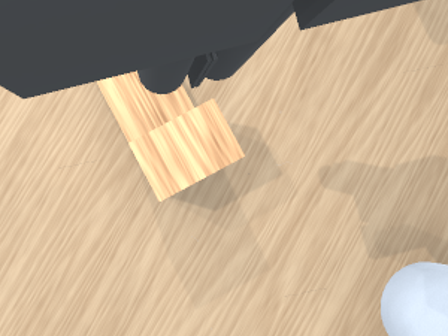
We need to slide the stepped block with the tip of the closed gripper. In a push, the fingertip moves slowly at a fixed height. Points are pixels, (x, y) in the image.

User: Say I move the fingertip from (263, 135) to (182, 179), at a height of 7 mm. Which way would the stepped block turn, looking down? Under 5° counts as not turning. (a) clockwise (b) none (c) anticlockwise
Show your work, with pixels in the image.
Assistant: In the image, it goes mostly left.
The center of mass is at (171, 138).
The push's line passes below the center of mass.
Pushing left, below the center of mass, turns it clockwise.
Answer: a
